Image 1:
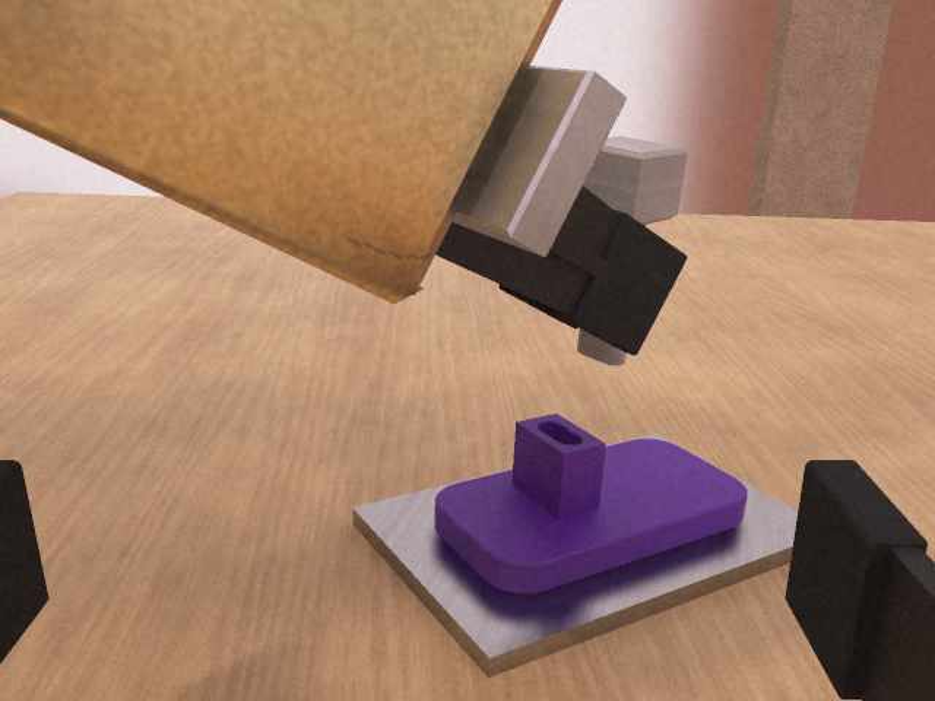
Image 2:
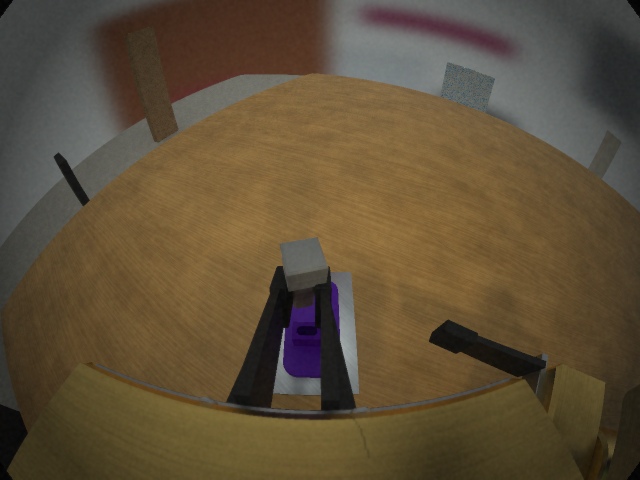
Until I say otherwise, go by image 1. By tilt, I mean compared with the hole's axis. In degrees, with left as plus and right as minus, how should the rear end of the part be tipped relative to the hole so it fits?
+2°

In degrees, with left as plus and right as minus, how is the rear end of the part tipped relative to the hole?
-2°

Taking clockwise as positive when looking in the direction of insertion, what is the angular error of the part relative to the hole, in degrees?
-15°

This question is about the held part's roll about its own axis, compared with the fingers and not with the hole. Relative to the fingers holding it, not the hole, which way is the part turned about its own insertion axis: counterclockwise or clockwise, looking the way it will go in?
Counterclockwise

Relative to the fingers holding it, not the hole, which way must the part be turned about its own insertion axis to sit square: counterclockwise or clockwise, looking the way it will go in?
Clockwise

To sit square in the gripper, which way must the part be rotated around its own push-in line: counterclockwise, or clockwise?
It must be rotated clockwise, by 15 degrees.

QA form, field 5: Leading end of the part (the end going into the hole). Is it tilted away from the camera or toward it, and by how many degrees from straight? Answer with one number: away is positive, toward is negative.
2°

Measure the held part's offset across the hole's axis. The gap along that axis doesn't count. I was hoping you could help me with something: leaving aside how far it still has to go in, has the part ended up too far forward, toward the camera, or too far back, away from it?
back

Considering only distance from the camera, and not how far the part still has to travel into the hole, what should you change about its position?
Move it closer to the camera

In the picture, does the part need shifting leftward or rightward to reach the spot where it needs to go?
It needs shifting leftward.
